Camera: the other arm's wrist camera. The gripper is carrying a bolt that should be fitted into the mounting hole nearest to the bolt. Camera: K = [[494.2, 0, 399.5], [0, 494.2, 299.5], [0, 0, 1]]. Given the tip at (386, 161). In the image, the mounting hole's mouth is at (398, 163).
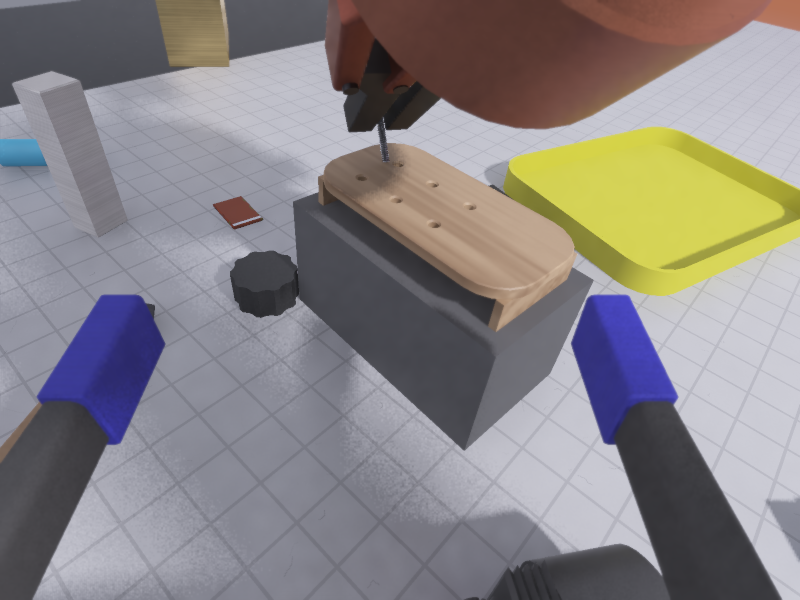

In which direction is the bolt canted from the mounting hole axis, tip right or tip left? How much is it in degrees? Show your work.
Tip at (386, 161)
10 mm back along its center line: (382, 134)
If it were straight, that would be at (387, 136)
The difference has a component of 6.1 px left
At about 2.72 px/mm, that's 6.1 / 2.72 = 2.2 mm
Its top leans asin(2.2 / 10) = 13° that way, so its tip points right
Answer: right, 13 deg
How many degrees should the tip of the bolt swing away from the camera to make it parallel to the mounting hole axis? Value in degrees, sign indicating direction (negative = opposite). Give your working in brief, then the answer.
If it were straight, the bolt would be seen about 63° from end-on
It's seen about 79° from end-on
Its top leans 79 - 63 = 16° away from the camera, so its tip points towards the camera
Answer: 16
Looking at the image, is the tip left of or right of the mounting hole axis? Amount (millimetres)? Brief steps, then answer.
Tip at (386, 161), mounting hole at (398, 163)
Gap along the axis ≈ 0.6 mm
Pushed straight in, it lands at (386, 163)
Its miss has a component of 12.3 px left
Scale that way ≈ 2.62 px/mm
Offset = 12.3 / 2.62 = 4.7 mm
Answer: left, 4.7 mm
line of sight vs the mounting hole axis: 62 deg
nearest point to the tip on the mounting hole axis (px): (398, 162)
